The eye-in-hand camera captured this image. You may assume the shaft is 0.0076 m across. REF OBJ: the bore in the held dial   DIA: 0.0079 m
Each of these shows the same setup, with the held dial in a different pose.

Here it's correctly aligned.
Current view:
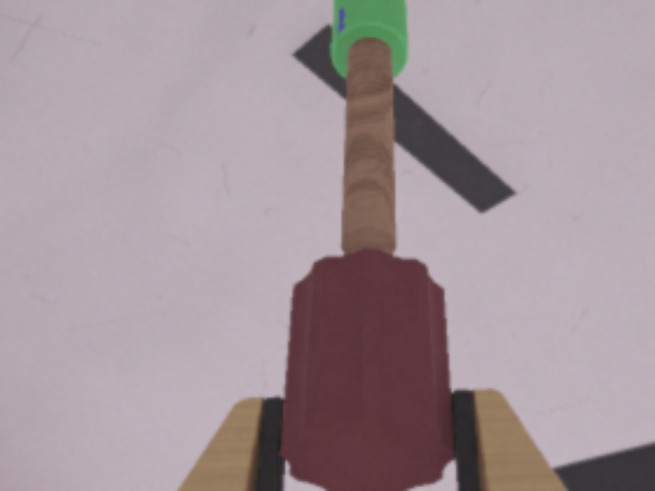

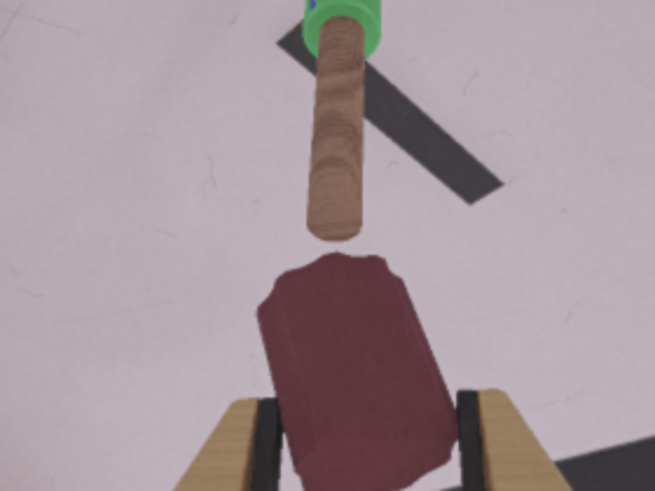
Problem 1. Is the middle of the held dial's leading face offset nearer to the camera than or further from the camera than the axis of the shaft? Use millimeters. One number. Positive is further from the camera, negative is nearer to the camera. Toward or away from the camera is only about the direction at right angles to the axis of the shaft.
4.1
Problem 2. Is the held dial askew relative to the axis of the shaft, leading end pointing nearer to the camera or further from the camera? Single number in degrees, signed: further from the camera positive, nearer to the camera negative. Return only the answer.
3
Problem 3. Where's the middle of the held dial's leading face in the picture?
(330, 303)
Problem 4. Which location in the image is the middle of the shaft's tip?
(334, 223)
